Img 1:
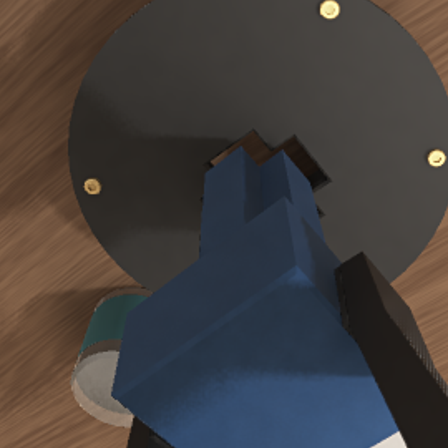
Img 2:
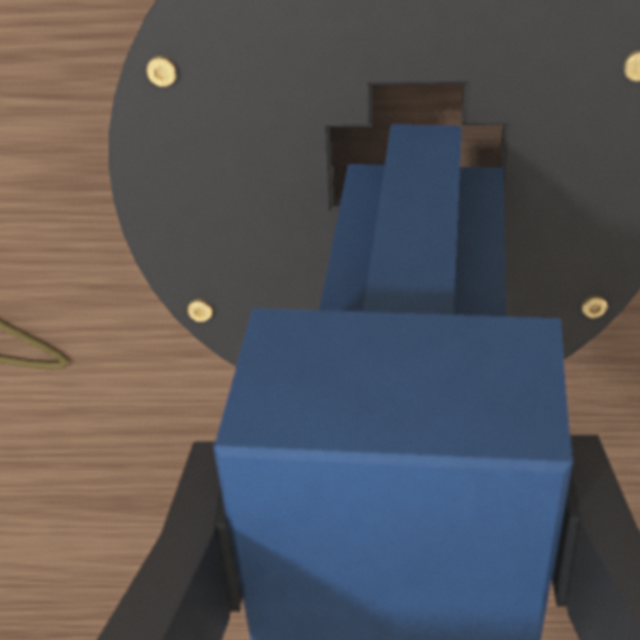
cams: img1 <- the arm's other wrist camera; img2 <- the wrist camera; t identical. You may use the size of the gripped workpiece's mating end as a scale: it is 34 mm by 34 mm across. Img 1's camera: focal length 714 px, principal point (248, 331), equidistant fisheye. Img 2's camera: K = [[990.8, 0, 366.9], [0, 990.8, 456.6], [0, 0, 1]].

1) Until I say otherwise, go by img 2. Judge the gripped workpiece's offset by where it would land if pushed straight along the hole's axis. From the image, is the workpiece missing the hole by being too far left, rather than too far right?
No

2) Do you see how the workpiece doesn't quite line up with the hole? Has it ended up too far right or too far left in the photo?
It's ended up too far right.

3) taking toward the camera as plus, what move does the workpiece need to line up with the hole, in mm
+3.0 mm

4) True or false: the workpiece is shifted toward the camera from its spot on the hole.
False

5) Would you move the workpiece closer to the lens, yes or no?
Yes

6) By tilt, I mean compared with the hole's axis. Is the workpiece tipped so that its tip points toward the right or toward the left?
Its tip points toward the right.
